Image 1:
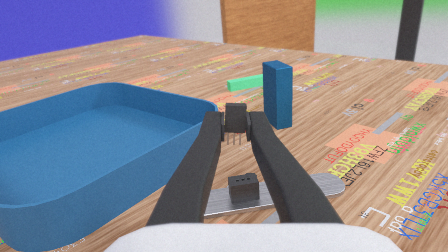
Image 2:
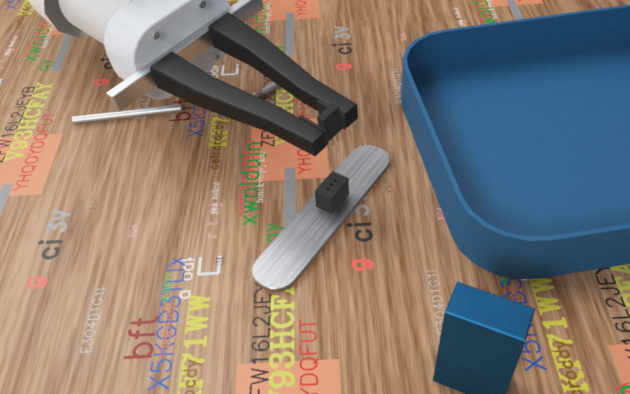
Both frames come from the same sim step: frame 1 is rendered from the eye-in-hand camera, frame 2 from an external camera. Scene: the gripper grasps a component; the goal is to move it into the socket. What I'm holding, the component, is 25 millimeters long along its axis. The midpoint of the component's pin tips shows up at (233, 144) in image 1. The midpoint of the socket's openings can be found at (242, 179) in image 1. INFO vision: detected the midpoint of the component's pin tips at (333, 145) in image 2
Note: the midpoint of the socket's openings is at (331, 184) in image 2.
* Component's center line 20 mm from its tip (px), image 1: (235, 112)
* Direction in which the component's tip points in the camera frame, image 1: [-0.04, 0.91, 0.40]
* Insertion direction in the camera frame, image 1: [0.08, 0.91, 0.41]
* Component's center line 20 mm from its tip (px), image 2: (329, 118)
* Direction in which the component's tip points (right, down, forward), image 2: [0.13, 0.59, 0.79]
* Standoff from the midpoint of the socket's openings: 25.2 mm
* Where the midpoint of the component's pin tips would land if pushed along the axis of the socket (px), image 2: (335, 179)
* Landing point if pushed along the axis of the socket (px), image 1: (236, 181)

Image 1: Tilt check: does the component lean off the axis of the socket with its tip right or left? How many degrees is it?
Left, 7°

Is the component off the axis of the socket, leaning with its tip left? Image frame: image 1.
Yes

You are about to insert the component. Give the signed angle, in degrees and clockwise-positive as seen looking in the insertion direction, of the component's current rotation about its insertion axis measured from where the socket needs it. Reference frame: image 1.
+8°

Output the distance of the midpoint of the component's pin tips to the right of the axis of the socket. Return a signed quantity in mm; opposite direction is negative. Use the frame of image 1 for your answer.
-4.0

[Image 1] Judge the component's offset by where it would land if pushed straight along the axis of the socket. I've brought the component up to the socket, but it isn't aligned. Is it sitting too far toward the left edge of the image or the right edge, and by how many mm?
The left edge, 4.0 mm

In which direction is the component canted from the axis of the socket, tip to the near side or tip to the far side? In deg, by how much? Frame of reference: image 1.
Near side, 1°
